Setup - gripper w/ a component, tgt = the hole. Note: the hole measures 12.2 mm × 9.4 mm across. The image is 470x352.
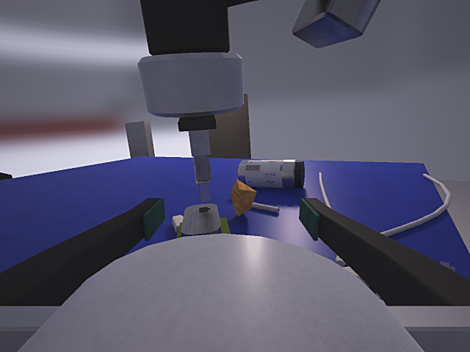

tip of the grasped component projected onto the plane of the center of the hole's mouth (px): (205, 208)
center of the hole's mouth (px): (203, 209)
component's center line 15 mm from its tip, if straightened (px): (202, 184)
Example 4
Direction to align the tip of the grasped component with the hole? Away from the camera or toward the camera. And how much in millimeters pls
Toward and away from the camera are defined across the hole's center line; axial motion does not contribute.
Hard to tell from this view: probably between 8.0 mm toward and 2.0 mm away. A closer look or another angle would help.
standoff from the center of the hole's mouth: 6.1 mm
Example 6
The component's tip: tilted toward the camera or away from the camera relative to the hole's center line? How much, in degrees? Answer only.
toward, 18°
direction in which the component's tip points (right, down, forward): [0.10, 0.99, -0.09]
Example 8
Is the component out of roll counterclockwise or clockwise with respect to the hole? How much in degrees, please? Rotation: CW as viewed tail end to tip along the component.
Unclear from this view: somewhere between 22° clockwise and 12° counterclockwise. A closer look or another angle would help.
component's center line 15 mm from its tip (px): (202, 183)
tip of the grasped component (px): (204, 201)
